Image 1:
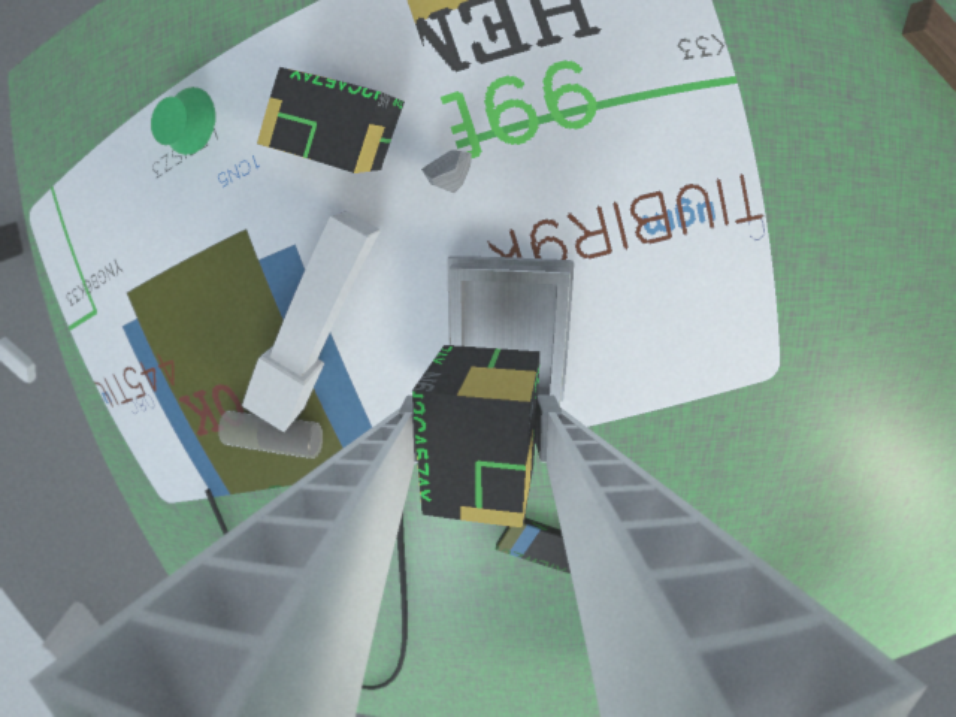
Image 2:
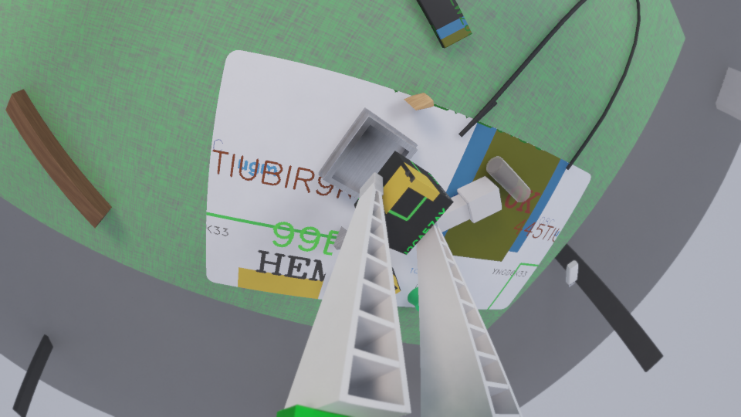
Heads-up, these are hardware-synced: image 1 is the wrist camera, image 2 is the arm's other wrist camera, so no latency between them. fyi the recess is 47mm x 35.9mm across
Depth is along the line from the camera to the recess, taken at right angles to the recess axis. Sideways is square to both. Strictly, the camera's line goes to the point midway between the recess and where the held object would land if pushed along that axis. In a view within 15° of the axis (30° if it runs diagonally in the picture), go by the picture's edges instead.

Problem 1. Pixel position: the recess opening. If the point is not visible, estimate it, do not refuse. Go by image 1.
[507, 341]

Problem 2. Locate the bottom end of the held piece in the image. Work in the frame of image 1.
[491, 407]

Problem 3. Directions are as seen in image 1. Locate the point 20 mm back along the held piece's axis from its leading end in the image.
[478, 441]

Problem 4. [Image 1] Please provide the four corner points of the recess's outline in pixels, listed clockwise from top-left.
[461, 280], [557, 284], [549, 397], [461, 392]

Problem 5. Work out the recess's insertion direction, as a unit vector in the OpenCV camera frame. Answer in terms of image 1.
[0.09, -0.40, 0.91]

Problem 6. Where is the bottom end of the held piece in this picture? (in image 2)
[392, 188]

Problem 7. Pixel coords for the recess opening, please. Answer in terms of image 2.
[370, 164]

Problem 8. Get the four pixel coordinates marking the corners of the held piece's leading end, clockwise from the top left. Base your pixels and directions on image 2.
[394, 150], [430, 173], [390, 221], [353, 204]

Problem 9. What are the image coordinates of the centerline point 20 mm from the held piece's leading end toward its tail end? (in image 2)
[403, 207]

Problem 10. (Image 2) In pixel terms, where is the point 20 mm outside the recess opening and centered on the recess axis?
[375, 176]

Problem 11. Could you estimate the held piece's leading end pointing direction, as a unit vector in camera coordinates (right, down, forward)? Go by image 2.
[-0.25, -0.55, 0.79]

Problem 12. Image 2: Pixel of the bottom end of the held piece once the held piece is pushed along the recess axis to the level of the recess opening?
[378, 160]

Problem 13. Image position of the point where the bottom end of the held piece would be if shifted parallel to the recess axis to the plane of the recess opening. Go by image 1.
[499, 353]

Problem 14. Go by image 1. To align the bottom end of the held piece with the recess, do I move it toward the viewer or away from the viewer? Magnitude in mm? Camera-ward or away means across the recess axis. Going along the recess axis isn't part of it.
6 mm toward

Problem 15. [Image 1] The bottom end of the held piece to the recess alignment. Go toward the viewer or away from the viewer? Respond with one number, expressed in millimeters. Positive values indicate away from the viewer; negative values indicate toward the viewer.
-6

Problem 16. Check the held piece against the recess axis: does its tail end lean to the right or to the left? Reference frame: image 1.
Left

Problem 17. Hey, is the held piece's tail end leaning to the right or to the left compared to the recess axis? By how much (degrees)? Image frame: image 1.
5° left

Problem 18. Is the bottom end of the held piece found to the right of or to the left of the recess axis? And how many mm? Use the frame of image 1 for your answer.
2 mm left

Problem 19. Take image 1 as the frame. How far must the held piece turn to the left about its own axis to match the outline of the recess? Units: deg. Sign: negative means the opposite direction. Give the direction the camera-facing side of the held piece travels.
-1

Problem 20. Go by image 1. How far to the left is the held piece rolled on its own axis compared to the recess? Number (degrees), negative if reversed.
1
